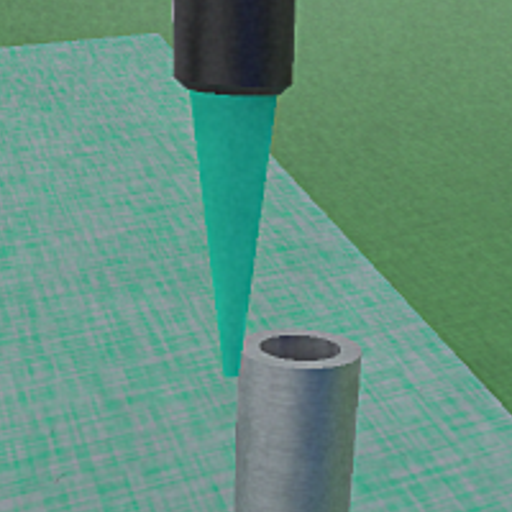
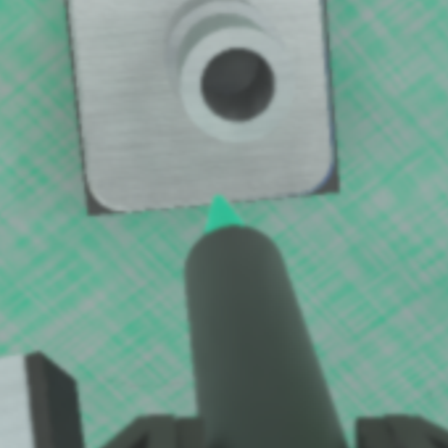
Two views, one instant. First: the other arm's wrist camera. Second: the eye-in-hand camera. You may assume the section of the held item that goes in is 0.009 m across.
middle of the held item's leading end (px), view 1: x=231, y=374
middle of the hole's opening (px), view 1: x=300, y=347
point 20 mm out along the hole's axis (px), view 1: x=307, y=195
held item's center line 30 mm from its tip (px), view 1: x=233, y=107
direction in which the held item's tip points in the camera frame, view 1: [-0.07, 0.90, 0.43]
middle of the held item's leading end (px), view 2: x=218, y=200
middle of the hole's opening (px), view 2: x=237, y=85
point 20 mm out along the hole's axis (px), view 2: x=247, y=103
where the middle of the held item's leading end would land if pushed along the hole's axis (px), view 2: x=218, y=198
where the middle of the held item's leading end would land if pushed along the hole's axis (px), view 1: x=231, y=383
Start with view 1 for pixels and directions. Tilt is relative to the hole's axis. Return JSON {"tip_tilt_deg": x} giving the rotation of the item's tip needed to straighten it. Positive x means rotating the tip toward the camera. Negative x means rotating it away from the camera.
{"tip_tilt_deg": 3}
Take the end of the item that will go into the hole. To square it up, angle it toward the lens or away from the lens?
Toward the lens
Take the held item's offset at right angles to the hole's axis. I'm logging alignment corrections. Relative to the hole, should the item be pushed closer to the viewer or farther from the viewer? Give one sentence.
It should be pushed farther from the viewer.
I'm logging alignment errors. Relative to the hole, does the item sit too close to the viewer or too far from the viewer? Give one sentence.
It sits too close to the viewer.
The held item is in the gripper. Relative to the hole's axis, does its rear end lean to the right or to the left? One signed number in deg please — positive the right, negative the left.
-1
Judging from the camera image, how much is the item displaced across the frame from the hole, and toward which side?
8.4 mm toward the left
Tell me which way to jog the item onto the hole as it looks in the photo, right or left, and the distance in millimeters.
Right, 8.4 millimeters
